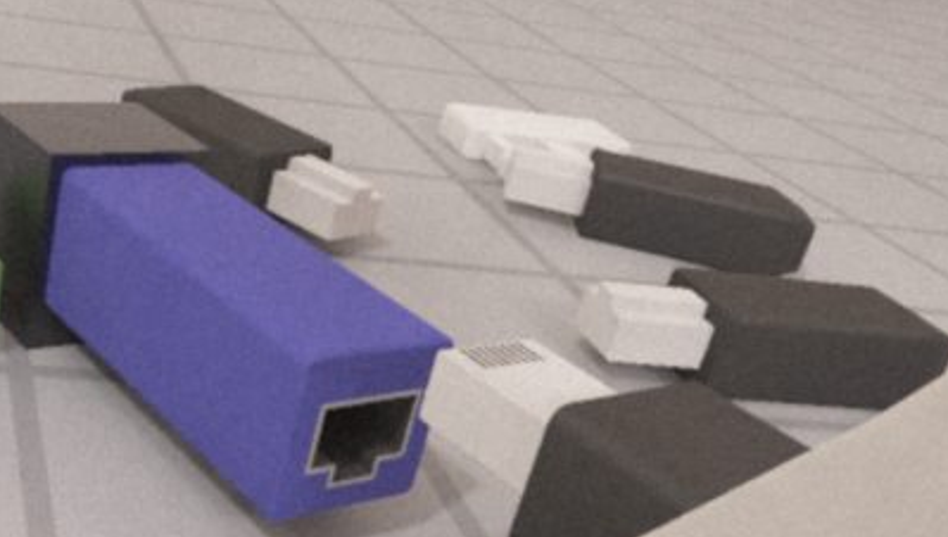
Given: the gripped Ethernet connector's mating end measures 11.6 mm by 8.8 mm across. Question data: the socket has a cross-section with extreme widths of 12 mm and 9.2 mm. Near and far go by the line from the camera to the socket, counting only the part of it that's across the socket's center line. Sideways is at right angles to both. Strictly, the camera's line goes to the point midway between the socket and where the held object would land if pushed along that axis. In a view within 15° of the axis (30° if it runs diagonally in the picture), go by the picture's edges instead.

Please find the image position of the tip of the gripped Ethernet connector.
(474,376)
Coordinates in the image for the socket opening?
(364,431)
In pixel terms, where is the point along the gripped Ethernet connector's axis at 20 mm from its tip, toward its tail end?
(648,495)
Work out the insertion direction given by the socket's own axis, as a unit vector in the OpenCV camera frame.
[-0.51, -0.46, 0.73]
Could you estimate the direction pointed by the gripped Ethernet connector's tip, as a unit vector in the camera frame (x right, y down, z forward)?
[-0.51, -0.46, 0.73]
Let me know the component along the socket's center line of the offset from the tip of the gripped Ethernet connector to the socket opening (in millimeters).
10.5 mm
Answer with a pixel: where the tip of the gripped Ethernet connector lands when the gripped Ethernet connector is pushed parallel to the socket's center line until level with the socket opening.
(399,324)
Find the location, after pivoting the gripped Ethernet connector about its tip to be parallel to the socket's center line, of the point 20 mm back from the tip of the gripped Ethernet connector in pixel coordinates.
(648,495)
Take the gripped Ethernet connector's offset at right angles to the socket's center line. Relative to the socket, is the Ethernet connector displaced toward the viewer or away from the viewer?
Toward the viewer
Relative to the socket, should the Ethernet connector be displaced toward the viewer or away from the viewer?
Away from the viewer
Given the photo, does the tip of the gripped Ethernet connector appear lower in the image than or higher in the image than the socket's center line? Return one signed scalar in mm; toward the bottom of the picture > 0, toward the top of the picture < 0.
-10.4
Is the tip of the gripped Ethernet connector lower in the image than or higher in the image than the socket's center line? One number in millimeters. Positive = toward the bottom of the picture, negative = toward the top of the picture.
-10.4
